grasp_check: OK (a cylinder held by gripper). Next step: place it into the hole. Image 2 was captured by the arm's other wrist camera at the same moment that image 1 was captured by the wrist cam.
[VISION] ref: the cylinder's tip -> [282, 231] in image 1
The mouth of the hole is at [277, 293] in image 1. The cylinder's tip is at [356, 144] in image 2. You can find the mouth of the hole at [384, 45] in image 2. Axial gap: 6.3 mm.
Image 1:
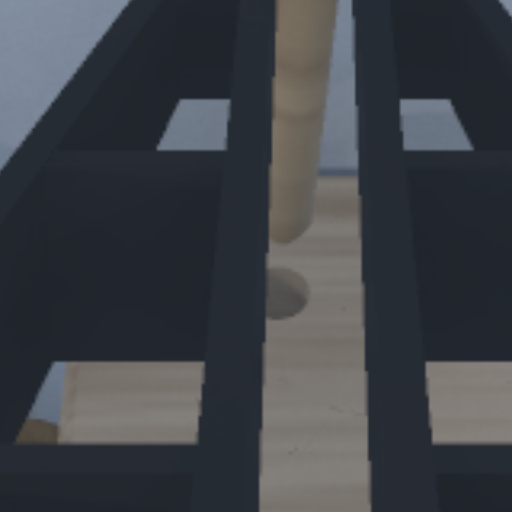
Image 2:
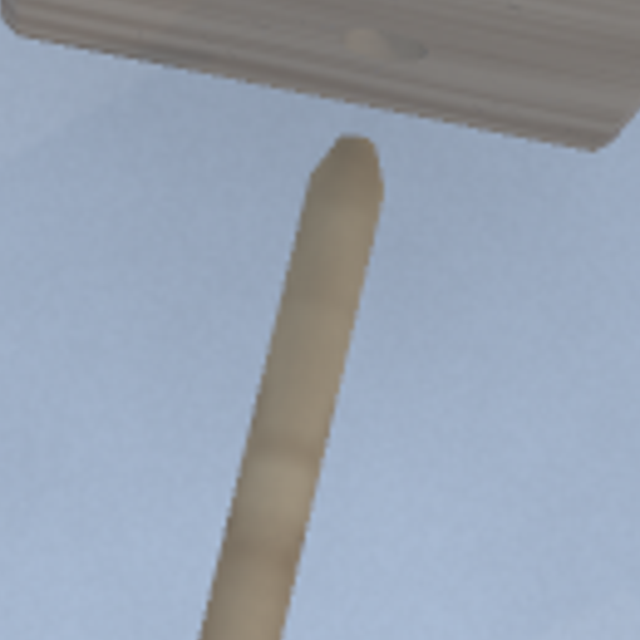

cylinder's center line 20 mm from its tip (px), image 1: [294, 110]
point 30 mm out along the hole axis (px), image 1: [273, 67]
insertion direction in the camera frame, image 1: [0.00, 0.78, 0.63]
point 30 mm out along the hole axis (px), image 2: [304, 488]
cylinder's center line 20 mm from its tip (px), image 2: [291, 420]
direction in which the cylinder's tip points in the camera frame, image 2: [0.23, -0.94, 0.25]
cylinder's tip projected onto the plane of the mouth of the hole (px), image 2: [373, 53]
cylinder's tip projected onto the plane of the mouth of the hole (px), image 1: [282, 275]
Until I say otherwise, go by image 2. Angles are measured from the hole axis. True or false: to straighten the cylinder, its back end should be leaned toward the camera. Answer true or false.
false
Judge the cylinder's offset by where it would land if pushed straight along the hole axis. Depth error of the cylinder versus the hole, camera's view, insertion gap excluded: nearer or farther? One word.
farther
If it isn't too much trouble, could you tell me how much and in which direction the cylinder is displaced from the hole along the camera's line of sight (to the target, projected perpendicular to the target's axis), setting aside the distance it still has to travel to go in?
1.9 mm away from the camera
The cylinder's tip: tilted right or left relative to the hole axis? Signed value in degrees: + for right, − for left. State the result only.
3
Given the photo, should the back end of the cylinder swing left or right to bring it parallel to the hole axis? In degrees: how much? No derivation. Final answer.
3° right
